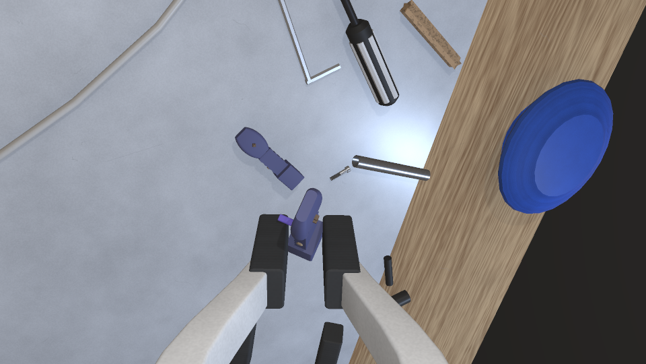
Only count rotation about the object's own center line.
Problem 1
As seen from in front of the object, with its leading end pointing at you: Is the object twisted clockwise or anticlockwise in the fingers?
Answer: Anticlockwise
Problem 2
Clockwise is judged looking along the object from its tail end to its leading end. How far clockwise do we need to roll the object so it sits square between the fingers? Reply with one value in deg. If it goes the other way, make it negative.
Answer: -23.0
